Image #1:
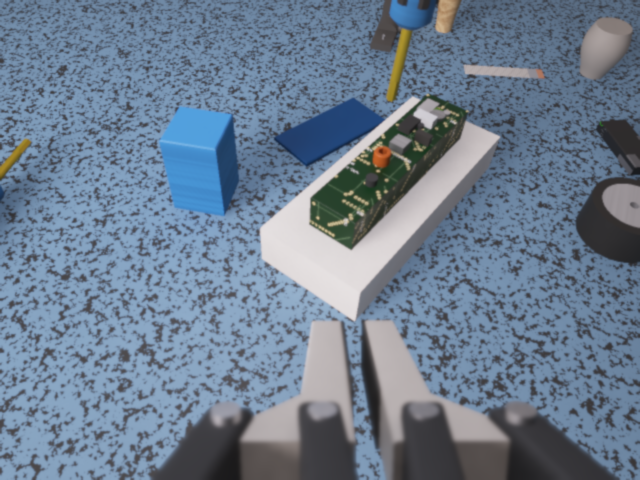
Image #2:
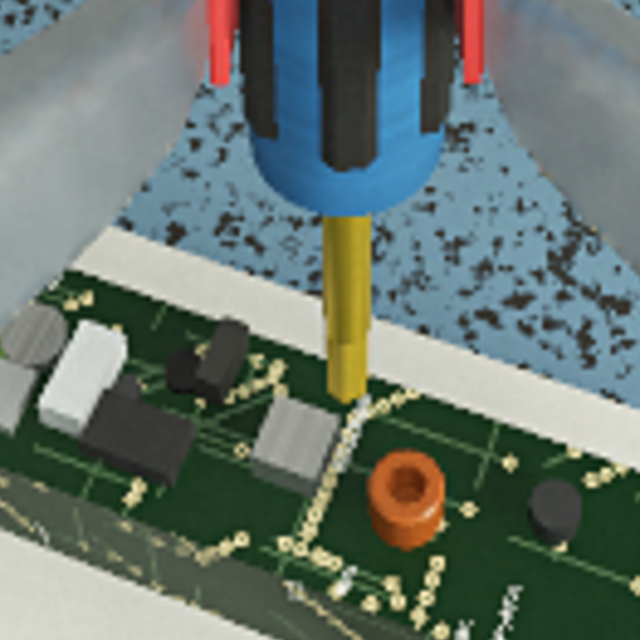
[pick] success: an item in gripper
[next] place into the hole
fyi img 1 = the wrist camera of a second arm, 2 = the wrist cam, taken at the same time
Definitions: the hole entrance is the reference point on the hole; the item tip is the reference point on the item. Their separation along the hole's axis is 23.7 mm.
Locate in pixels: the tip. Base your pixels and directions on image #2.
[347, 383]
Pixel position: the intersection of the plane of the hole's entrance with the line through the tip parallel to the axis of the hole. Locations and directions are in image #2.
[350, 496]
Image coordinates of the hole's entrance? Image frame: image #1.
[383, 151]
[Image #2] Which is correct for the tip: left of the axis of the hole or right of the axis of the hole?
Left
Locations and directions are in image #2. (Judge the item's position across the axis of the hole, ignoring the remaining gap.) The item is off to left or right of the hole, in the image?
Left
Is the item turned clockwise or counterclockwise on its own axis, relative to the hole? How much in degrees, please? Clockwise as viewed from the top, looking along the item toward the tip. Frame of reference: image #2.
Can't tell exactly from this view: probably between 4° clockwise and 24° counterclockwise. A closer look or another angle would help.
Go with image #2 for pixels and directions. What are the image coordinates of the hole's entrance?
[406, 484]
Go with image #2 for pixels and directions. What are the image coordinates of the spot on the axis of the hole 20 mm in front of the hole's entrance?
[408, 390]
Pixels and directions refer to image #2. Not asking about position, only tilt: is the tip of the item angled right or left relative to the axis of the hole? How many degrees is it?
Left, 1°
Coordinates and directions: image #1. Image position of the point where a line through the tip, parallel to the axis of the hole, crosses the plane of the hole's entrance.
[383, 142]
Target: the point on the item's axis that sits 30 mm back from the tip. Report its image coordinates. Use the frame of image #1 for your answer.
[406, 34]
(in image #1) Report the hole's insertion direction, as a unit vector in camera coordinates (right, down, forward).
[-0.03, 0.64, 0.77]
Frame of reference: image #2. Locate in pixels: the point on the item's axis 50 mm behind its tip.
[346, 32]
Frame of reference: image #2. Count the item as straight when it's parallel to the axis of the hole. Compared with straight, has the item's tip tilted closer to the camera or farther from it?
Closer to the camera.
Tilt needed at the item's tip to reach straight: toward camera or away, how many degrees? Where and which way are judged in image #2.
Away, 3°
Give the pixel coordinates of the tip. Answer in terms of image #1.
[390, 99]
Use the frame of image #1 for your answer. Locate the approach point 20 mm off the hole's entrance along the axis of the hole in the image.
[389, 114]
